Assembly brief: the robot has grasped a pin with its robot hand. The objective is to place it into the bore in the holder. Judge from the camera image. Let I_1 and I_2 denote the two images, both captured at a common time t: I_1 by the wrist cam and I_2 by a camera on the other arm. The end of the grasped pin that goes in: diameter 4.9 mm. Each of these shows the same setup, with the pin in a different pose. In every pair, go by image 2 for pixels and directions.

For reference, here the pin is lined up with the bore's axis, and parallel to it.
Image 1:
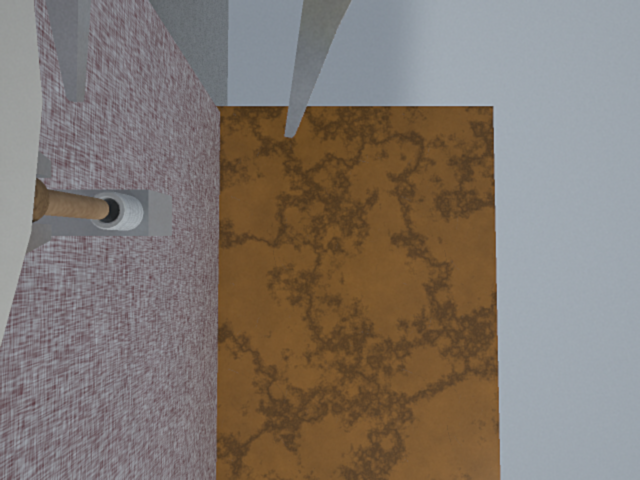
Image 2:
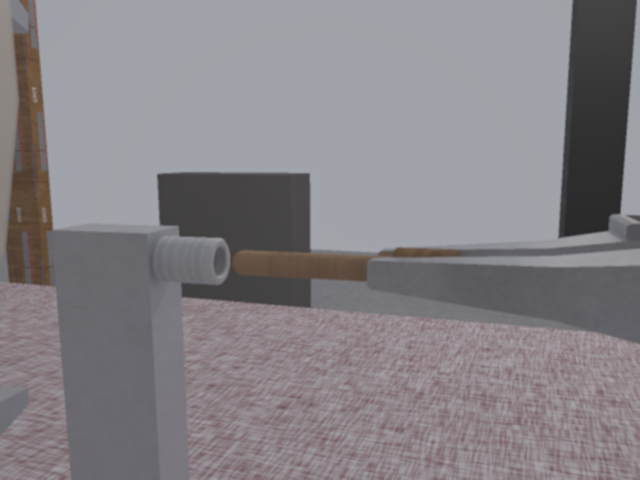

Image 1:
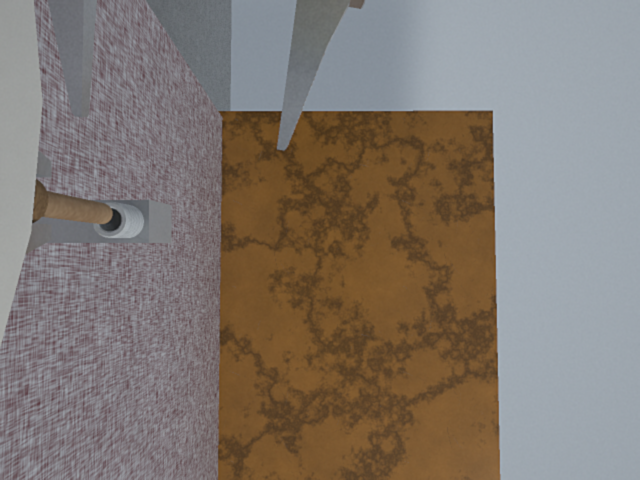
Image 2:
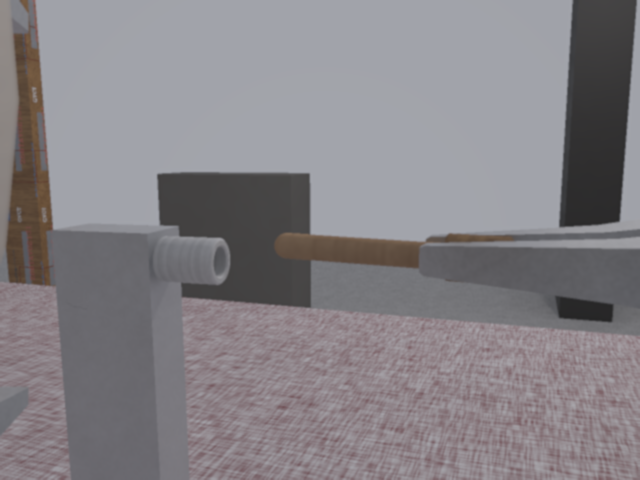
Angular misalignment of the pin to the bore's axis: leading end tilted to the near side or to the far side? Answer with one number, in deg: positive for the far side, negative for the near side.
1.1

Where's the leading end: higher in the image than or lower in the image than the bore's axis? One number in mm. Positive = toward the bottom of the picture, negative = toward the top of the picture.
-3.8

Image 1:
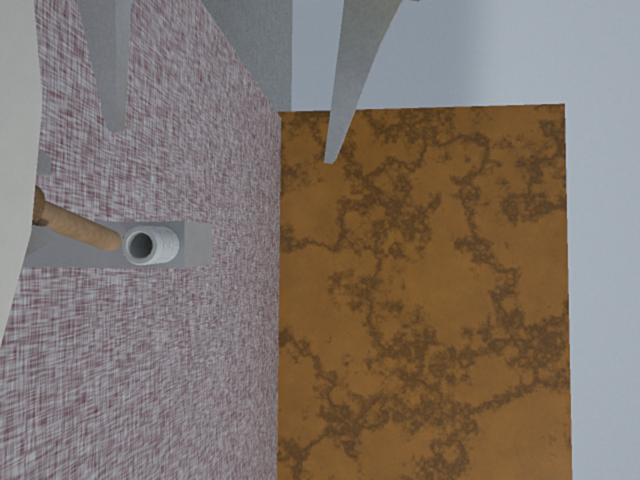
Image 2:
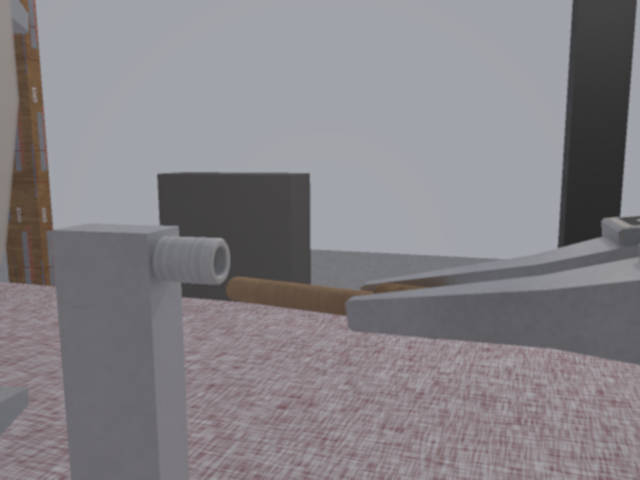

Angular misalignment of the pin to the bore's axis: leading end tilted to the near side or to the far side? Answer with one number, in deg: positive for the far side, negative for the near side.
11.5

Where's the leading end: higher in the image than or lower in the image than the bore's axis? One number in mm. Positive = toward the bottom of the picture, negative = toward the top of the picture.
5.2

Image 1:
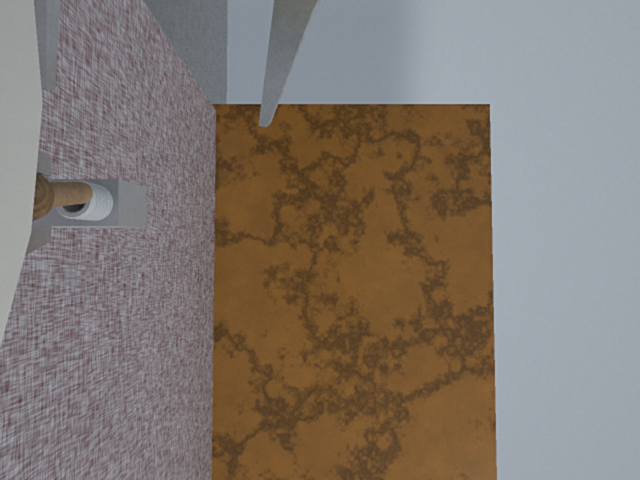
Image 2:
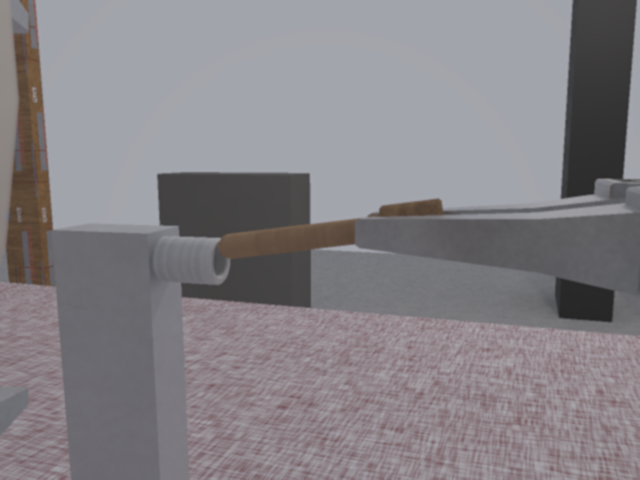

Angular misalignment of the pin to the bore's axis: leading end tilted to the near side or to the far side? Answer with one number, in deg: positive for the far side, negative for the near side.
-4.3

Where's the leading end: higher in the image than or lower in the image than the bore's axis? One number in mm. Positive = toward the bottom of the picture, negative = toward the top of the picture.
-2.8

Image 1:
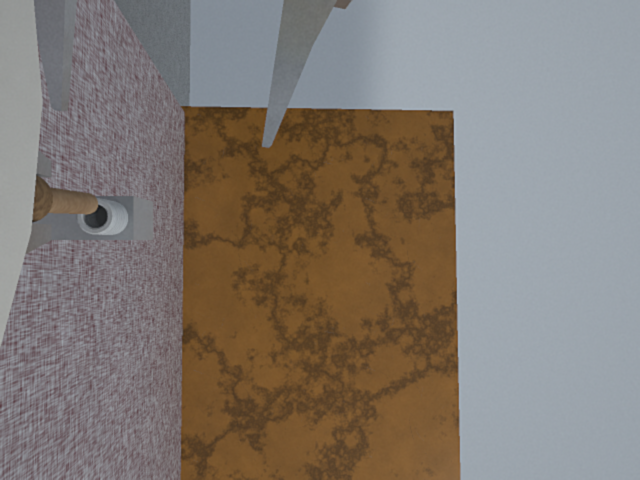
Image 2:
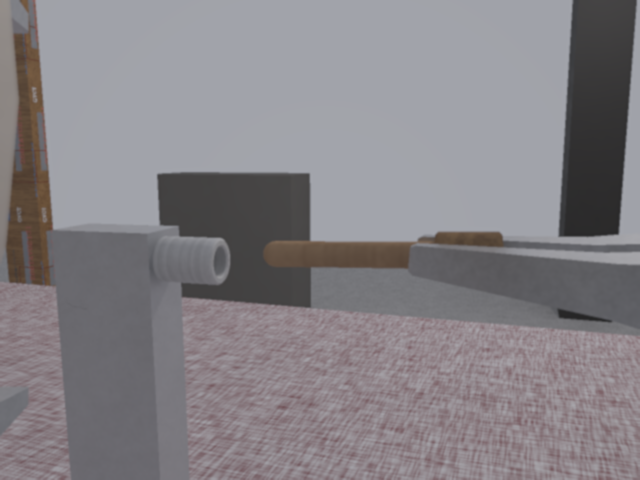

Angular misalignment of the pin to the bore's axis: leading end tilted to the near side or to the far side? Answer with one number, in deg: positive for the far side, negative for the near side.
-1.6

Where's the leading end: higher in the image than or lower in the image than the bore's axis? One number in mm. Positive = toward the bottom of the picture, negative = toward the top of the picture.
-1.9

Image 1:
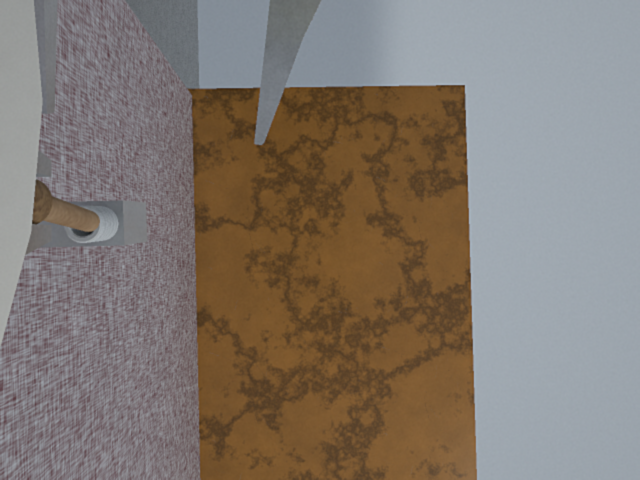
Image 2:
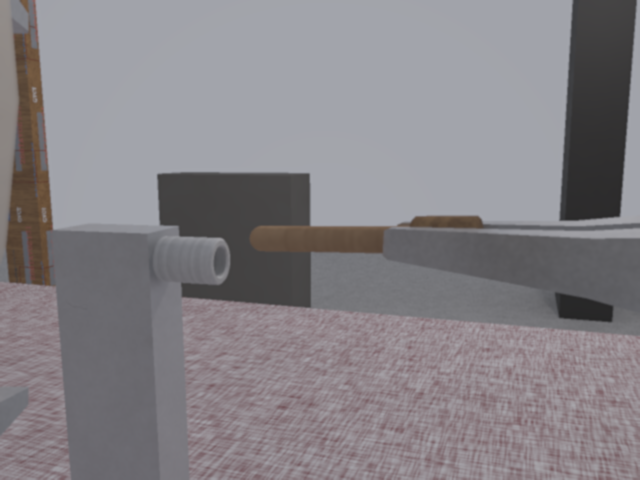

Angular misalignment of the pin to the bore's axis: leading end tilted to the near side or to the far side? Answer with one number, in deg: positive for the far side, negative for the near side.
7.0

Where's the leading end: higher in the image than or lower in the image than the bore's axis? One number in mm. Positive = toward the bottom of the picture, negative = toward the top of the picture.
-4.9
